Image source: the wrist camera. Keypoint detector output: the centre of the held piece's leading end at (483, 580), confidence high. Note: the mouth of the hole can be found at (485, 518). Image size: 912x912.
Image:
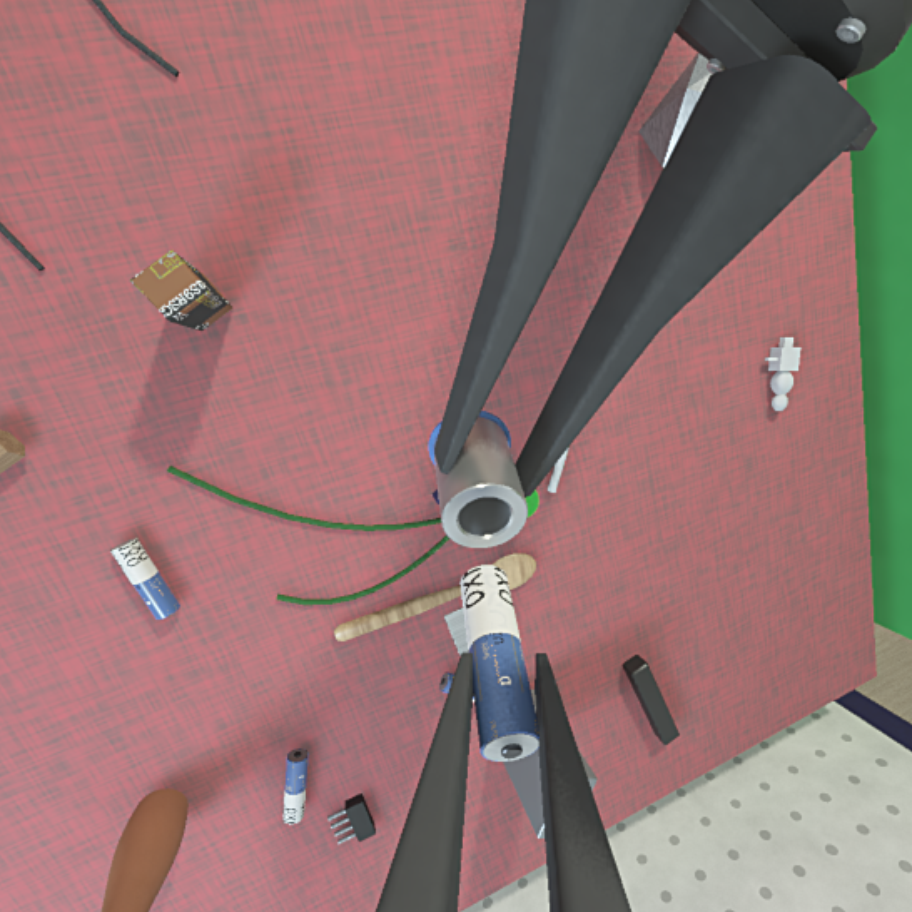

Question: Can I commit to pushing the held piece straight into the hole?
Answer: Not yet. Move the held piece 4 mm right and 23 mm closer to the camera. Then guide it straight in.
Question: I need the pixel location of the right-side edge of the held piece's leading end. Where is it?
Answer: (506, 575)
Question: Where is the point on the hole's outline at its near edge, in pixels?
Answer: (481, 499)
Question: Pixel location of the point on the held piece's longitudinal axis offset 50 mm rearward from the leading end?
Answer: (511, 748)
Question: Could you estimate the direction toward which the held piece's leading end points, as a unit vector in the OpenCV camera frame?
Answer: [-0.14, -0.61, 0.78]
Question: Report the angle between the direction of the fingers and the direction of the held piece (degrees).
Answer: 20°
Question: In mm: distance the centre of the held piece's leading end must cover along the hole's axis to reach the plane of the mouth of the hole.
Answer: 3 mm
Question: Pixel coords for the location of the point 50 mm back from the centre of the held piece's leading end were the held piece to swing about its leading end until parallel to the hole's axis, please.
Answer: (514, 749)
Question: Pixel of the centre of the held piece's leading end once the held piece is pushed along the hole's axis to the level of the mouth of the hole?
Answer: (482, 572)
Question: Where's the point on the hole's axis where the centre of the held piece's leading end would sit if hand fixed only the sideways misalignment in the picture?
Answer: (487, 526)
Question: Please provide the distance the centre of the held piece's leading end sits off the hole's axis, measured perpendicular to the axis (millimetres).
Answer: 23 mm
